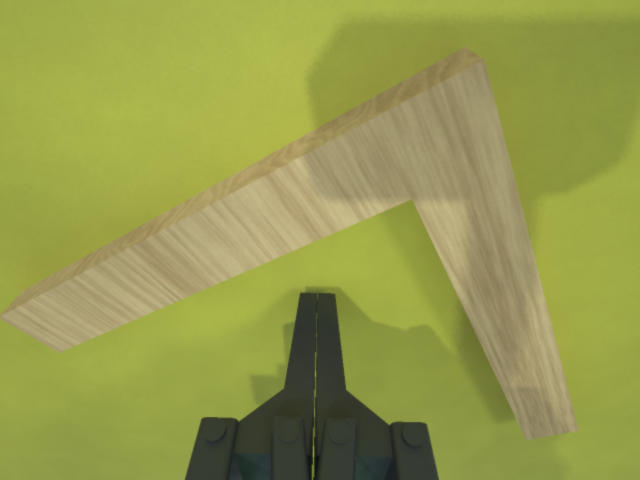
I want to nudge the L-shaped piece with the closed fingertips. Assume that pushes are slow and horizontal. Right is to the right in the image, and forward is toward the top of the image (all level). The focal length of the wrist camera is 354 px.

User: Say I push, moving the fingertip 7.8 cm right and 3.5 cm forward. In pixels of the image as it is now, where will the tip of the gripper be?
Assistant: [627, 229]

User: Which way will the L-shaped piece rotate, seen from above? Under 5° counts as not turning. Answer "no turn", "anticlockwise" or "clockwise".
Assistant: no turn

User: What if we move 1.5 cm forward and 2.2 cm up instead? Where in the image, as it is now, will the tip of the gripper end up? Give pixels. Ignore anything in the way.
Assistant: [314, 348]

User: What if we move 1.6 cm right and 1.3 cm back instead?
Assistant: [364, 342]

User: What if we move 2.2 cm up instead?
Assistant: [315, 380]
